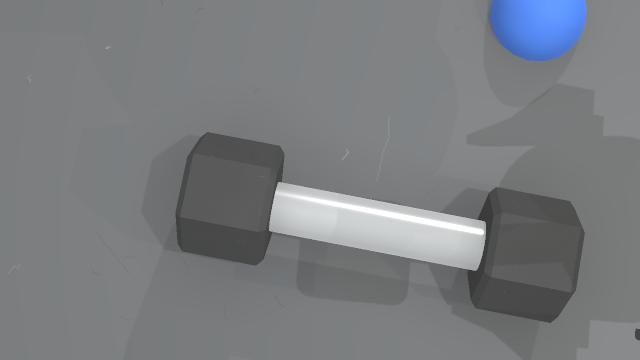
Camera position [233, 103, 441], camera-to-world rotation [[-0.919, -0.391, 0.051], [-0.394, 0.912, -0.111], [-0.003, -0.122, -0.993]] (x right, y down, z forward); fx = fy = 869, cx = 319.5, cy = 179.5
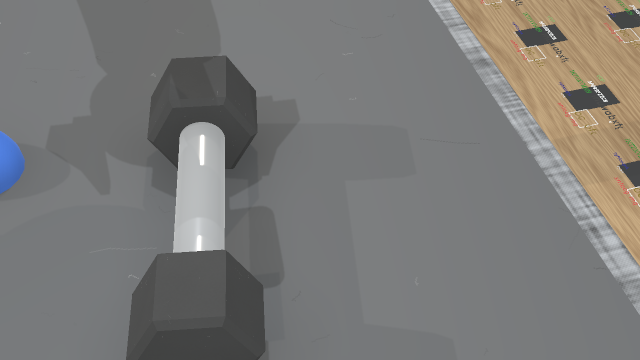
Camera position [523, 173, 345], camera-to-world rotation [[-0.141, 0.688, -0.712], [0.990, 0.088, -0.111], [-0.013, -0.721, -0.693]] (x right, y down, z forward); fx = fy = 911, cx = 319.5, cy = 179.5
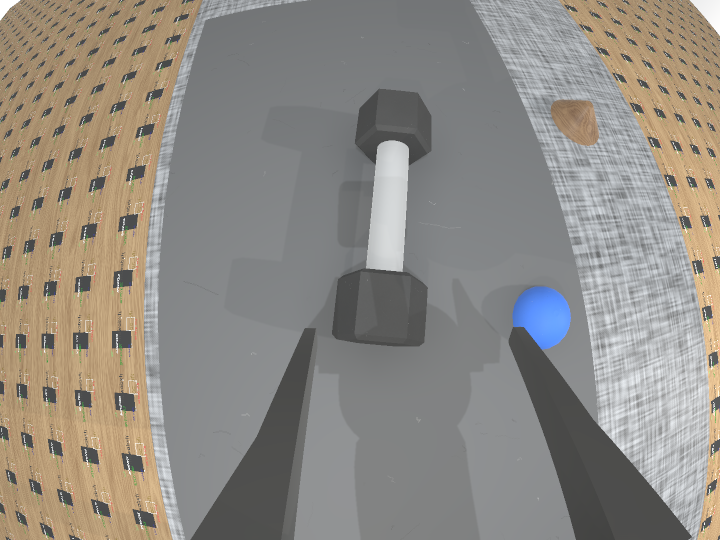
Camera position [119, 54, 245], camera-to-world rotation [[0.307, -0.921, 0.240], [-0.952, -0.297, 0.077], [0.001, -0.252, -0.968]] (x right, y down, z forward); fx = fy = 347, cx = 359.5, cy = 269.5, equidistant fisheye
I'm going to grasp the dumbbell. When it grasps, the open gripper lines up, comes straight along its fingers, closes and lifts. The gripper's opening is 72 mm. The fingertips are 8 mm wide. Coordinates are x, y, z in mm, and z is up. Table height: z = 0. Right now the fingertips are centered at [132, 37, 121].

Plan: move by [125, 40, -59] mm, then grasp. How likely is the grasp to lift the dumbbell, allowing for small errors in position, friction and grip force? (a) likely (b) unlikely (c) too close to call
b

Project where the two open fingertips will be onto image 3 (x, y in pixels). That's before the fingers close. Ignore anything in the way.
[336, 131] and [446, 135]

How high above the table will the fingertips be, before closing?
62 mm

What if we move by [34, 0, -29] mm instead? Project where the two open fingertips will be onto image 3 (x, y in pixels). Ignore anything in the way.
[349, 268] and [500, 270]

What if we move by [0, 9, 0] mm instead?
[292, 326] and [488, 327]
